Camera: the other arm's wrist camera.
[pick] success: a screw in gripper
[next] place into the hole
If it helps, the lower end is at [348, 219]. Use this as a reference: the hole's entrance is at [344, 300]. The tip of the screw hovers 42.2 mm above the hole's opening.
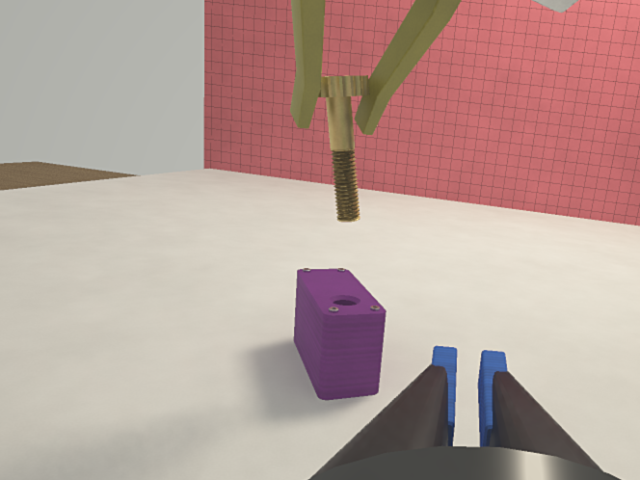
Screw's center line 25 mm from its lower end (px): [344, 169]
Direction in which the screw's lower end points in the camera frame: [0.02, 0.94, 0.34]
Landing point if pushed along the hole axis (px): [342, 298]
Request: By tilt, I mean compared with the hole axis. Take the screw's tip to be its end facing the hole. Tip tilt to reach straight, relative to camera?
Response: 4° toward the camera.
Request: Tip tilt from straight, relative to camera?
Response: 4° away from the camera.
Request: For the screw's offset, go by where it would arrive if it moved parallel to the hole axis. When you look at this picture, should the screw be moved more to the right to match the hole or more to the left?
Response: right
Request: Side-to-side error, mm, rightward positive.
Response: -1.1 mm
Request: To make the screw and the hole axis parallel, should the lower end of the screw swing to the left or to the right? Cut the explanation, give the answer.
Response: Left
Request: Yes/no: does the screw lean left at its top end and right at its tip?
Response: yes
